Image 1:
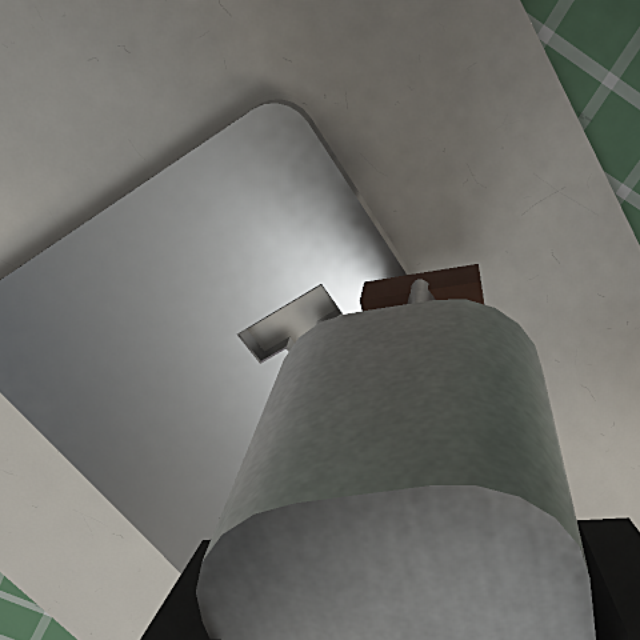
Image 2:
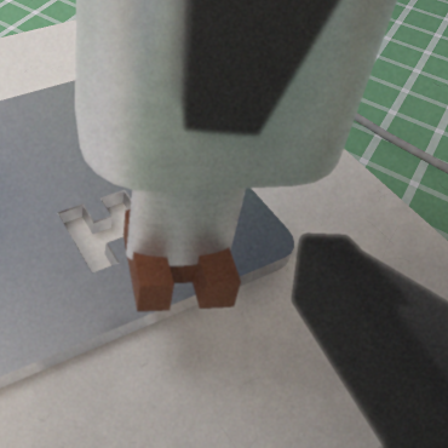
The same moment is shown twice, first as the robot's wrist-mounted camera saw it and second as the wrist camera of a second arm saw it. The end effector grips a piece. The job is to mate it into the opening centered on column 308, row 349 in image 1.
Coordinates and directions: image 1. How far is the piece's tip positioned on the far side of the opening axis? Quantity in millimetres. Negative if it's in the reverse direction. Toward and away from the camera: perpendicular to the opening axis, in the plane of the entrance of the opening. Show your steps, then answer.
Image 1: tip at (431, 322), opening at (308, 349)
Image 2: tip at (175, 271), opening at (109, 228)
Let g be the gap along the axis, d the offset away from image 1's camera, and s the offset to the right in image 1
s ≈ 24.9 mm
In image 1 it looks -11.3 mm out along the axis: 0.44 g + 0.89 d - 0.14 s = -11.3
In image 2 it looks -7.8 mm out along the axis: 0.62 g + 0.09 d - 0.78 s = -7.8
Solving: g = 21.6 mm, d = -19.4 mm
So: -19.4
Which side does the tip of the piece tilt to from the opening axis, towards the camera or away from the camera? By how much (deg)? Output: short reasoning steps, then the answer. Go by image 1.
If it were straight, the piece would be seen about 23° from end-on
It's seen about 25° from end-on
Its rear end leans 25 - 23 = 2° away from the camera, so its tip points towards the camera
So: towards, 2°
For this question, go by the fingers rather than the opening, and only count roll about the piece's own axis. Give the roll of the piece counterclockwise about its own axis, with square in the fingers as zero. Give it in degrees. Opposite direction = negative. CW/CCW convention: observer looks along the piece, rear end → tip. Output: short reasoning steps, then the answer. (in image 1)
Across its tip, its midline runs from (379, 330) to (483, 314)
Square in the fingers, that would run from (378, 323) to (484, 321)
So it's rolled about 8° counterclockwise
So: 8
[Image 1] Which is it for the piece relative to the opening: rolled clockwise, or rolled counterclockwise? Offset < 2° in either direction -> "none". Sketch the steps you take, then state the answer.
Across its tip, its midline runs from (379, 330) to (483, 314)
Matched to the opening, that would run from (386, 346) to (477, 297)
So it's rolled about 21° clockwise
So: clockwise
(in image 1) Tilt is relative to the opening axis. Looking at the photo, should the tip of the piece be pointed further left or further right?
It should be pointed further left.
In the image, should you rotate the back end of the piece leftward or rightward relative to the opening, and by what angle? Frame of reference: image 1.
Rightward, 2°
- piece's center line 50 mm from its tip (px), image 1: (424, 473)
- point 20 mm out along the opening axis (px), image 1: (297, 390)
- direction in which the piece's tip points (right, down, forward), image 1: [0.02, -0.49, 0.87]
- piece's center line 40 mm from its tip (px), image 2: (196, 145)
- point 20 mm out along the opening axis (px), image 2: (114, 182)
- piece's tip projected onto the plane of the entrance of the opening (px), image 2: (163, 320)
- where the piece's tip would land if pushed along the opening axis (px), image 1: (428, 284)
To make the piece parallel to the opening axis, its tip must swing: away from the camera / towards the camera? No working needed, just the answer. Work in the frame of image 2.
away
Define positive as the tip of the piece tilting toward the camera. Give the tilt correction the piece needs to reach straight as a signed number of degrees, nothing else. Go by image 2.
-2
